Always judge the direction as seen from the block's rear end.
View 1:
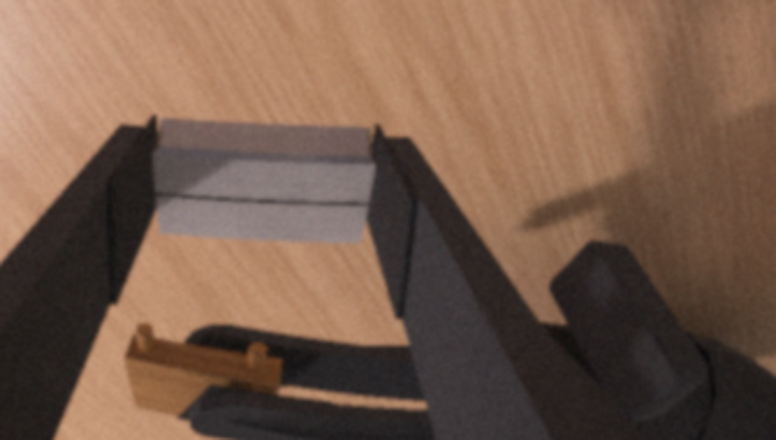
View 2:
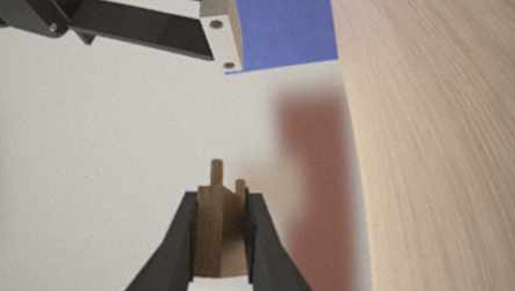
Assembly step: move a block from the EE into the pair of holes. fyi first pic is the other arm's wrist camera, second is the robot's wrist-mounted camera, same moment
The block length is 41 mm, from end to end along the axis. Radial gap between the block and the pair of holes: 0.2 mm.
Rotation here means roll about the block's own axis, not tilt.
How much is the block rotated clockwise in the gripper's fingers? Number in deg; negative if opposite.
-19
